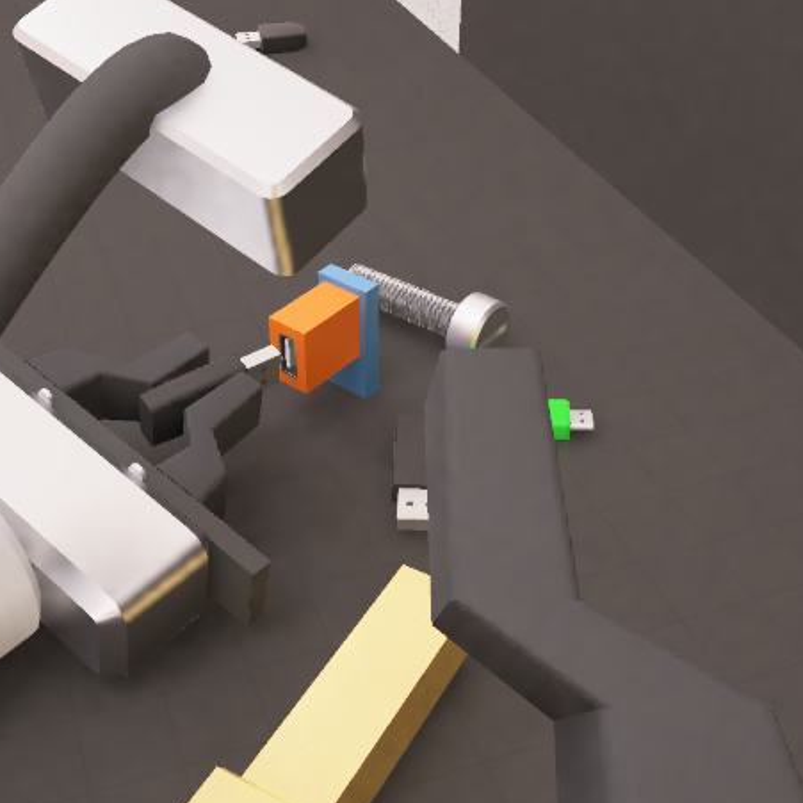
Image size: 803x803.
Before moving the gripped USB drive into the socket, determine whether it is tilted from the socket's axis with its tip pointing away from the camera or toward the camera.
Toward

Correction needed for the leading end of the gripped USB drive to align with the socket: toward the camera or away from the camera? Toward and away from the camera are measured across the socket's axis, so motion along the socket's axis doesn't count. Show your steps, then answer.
Tip at [276, 363], socket at [287, 355]
Gap along the axis ≈ 6.1 mm
Pushed straight in, it lands at [290, 353]
Its miss has a component of 3.4 px toward the camera
Scale that way ≈ 2.02 px/mm
Offset = 3.4 / 2.02 = 1.7 mm
Final answer: Away

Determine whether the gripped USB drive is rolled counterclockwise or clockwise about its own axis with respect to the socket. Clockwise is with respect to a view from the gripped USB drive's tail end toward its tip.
Clockwise

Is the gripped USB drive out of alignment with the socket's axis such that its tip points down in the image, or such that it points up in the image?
Down
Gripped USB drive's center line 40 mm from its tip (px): [152, 418]
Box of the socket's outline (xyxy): [280, 334, 295, 376]
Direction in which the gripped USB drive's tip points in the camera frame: [0.82, -0.40, 0.41]
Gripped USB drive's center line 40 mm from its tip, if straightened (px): [173, 433]
